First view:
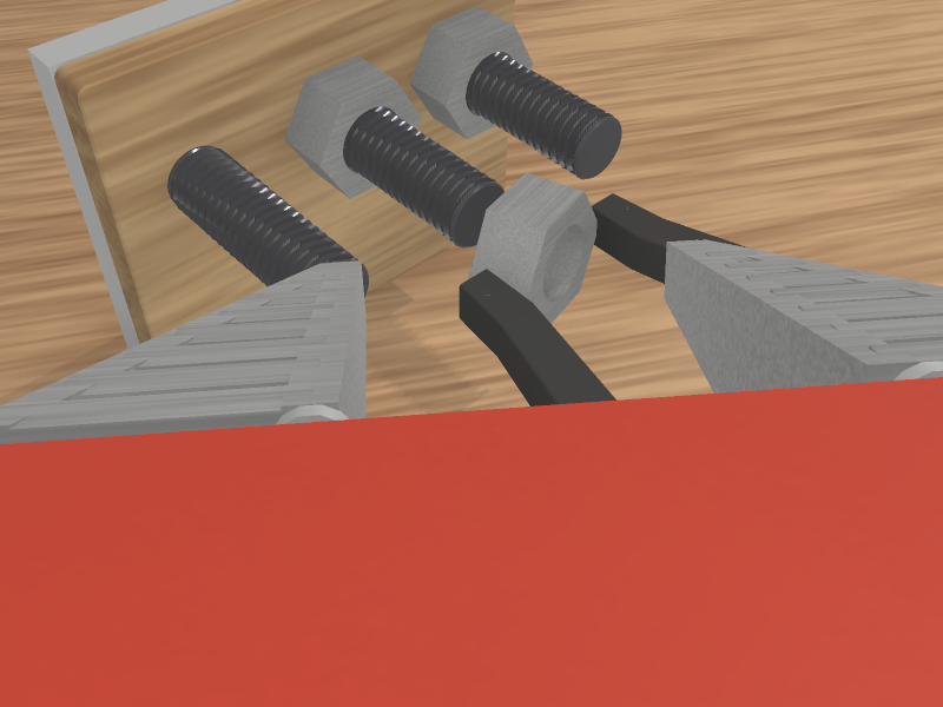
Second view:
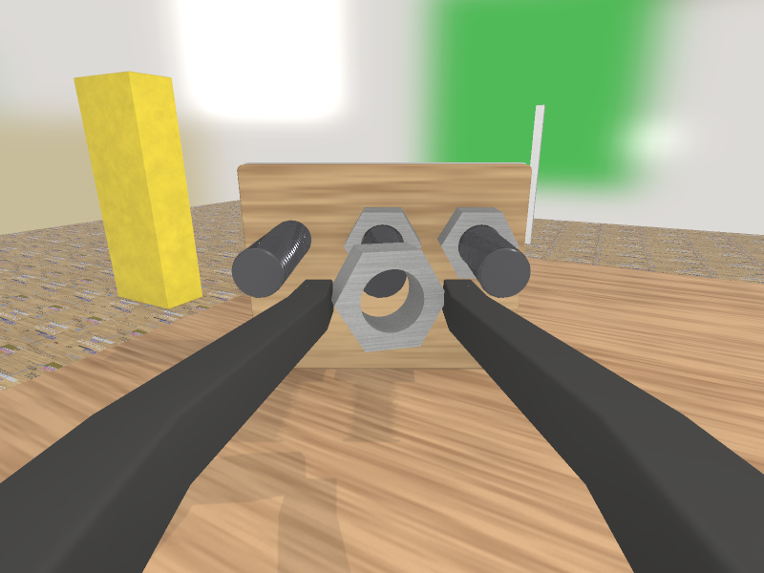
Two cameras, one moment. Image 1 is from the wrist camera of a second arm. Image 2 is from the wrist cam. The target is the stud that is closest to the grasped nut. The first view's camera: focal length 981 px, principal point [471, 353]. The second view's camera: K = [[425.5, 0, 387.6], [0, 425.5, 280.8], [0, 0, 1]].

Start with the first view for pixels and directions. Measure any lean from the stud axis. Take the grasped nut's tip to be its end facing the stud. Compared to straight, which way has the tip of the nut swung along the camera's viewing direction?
Toward the camera
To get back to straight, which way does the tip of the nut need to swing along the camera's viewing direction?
Away from the camera
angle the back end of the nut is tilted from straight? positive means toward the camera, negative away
-6°
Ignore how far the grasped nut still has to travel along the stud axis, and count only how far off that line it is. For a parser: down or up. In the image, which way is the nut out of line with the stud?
down
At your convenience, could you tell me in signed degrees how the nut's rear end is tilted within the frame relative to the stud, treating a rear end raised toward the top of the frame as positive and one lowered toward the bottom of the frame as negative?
+13°
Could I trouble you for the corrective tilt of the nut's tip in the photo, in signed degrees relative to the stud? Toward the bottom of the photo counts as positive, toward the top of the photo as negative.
-13°
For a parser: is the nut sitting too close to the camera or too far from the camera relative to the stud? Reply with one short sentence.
It is too far from the camera.
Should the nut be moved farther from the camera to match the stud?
No
